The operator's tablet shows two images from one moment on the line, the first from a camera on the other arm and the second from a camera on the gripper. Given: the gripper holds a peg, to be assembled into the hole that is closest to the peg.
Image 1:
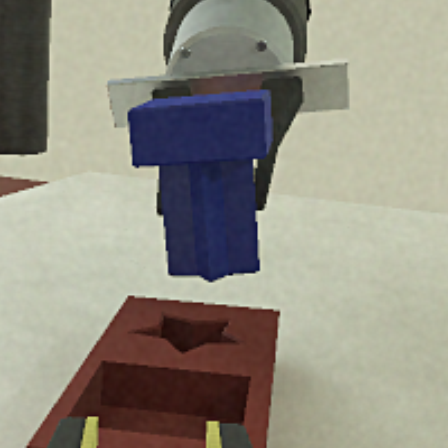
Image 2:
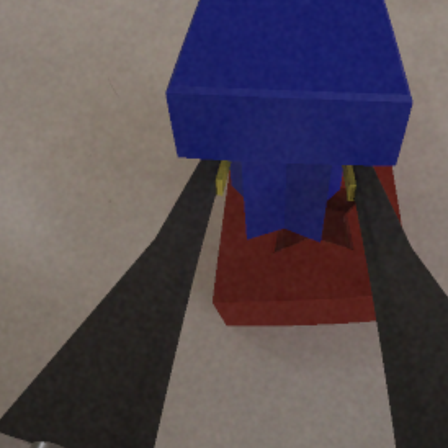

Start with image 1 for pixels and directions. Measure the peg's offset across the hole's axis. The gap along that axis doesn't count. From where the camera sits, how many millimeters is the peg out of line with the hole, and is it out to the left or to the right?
7.8 mm, to the right
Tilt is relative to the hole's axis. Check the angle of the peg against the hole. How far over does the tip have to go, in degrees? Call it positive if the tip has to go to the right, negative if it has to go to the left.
-8°
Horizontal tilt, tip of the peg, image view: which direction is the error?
Right
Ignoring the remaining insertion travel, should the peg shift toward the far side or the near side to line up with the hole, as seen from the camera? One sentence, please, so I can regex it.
It should shift toward the near side.
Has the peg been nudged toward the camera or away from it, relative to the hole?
Away from it
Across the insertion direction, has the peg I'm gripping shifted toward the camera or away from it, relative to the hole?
It has shifted away from the camera.
